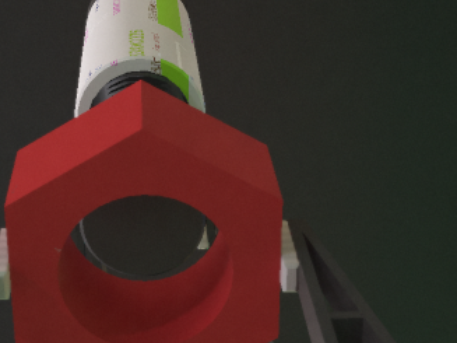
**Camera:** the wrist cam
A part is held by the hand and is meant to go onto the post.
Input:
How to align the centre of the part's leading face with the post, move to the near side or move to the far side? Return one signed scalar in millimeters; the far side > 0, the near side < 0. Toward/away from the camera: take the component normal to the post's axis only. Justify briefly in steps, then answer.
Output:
Leading end at (144, 212), post at (142, 222)
Gap along the axis ≈ 22.3 mm
Pushed straight on, it lands at (142, 158)
Its miss has a component of 63.5 px to the near side
Scale that way ≈ 5.11 px/mm
Offset = 63.5 / 5.11 = 12.4 mm
=> 12.4
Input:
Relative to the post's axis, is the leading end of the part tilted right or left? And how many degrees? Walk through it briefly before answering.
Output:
Leading end at (144, 212)
20 mm back along its center line: (145, 273)
If it were straight, that would be at (145, 271)
The difference has a component of 0.0 px left
At about 7.02 px/mm, that's 0.0 / 7.02 = 0.0 mm
Its tail end leans asin(0.0 / 20) = 0° that way
=> 0°
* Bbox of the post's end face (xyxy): [82, 167, 201, 274]
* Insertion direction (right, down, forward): [-0.03, -0.41, 0.91]
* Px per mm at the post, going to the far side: 5.0
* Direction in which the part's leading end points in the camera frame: [-0.03, -0.42, 0.91]
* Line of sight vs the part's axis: 26°
